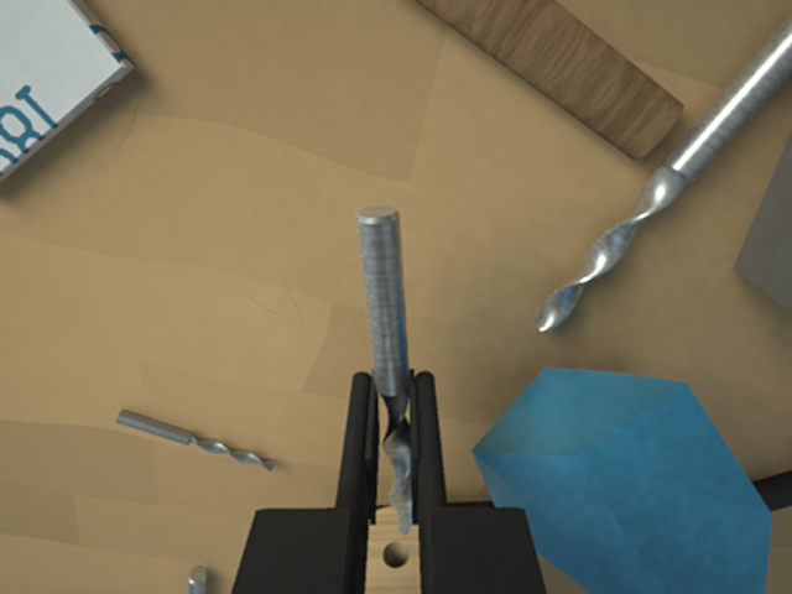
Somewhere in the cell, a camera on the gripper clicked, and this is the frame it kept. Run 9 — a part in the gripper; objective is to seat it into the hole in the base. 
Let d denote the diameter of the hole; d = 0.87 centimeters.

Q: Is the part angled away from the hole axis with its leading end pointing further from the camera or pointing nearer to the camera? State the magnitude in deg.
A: nearer, 1°

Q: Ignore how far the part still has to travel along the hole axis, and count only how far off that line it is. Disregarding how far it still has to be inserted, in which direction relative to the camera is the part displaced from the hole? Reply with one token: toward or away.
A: toward

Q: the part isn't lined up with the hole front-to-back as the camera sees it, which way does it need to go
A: back, away from the camera

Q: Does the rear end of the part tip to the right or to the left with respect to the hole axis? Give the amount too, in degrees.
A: right, 1°
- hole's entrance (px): [395, 554]
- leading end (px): [404, 521]
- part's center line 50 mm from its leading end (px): [393, 395]
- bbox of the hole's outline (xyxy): [382, 541, 409, 568]
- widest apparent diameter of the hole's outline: 27 px
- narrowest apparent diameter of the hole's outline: 26 px
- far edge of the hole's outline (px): [394, 541]
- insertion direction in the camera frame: [0.07, 0.86, 0.51]
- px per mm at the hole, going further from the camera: 3.1
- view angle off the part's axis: 33°
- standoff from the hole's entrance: 22 mm
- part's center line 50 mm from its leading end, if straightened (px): [391, 396]
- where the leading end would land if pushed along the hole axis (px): [409, 561]
